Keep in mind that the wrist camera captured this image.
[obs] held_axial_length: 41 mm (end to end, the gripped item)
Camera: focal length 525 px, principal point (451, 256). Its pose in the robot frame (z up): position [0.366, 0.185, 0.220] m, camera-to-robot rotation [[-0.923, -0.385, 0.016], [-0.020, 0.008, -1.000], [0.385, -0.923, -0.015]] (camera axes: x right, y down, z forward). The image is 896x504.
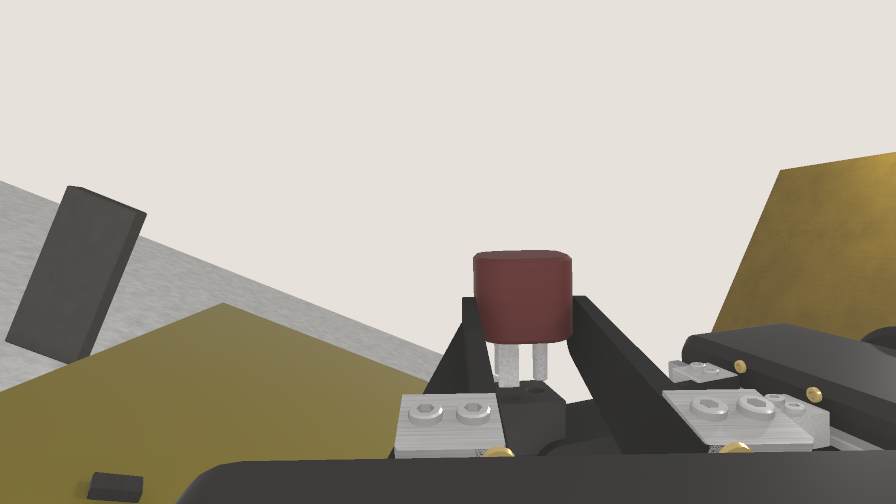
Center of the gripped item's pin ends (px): (522, 379)
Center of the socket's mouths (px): (518, 390)
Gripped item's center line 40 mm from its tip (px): (520, 257)
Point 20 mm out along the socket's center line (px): (518, 331)
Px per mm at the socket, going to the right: 3.1
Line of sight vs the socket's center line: 72°
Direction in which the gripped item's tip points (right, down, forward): [0.03, 1.00, 0.09]
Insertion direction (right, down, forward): [0.00, 1.00, 0.07]
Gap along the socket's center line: 4.4 mm
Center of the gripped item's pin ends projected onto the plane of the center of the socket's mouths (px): (522, 393)

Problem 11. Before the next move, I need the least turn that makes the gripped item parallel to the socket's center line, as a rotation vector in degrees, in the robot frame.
[1, -1, 0]

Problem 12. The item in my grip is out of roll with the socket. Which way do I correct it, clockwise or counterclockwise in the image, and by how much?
Counterclockwise, by 9°.

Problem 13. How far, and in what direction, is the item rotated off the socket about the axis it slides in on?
9 degrees clockwise

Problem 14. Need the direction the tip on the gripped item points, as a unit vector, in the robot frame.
[-0.41, -0.09, -0.91]

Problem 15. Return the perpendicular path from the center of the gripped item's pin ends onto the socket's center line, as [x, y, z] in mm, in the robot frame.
[1.0, -2.2, -0.3]

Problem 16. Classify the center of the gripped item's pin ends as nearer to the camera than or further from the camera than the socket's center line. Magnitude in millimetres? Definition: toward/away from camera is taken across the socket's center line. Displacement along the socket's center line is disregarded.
Nearer, 2.1 mm

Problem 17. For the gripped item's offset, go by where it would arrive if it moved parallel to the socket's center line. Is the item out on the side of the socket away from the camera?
No
